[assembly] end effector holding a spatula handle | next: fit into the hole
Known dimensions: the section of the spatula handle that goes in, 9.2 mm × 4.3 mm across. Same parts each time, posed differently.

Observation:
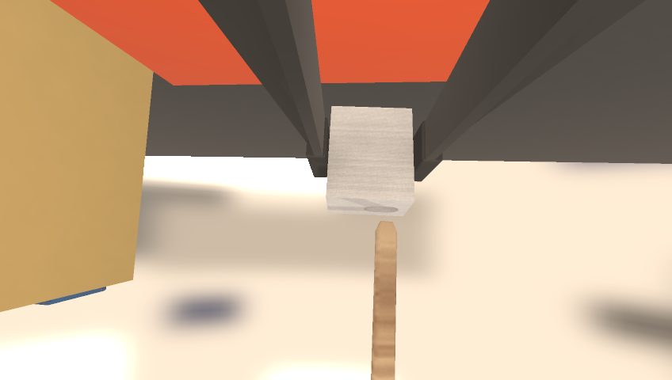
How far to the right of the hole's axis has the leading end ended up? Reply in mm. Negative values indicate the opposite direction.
2.2

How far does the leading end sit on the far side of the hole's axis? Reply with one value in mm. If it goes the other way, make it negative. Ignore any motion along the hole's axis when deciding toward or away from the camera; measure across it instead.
0.8
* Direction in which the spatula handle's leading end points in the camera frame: [0.06, -0.97, 0.24]
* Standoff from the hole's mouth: 4.9 mm

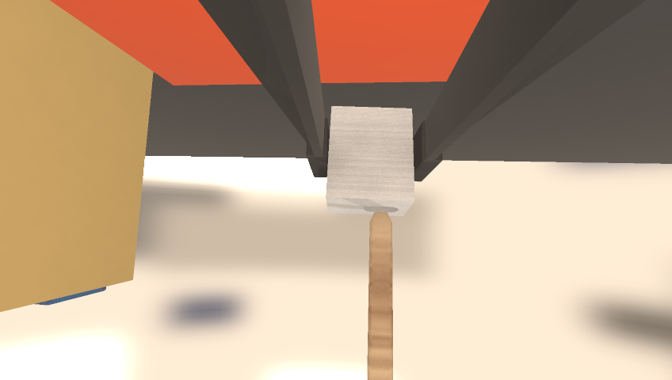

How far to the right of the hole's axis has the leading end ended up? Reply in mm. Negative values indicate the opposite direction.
0.0

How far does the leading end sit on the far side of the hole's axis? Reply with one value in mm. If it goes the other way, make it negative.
0.0
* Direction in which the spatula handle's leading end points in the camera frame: [0.05, -0.95, 0.32]
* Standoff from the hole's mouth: 1.6 mm
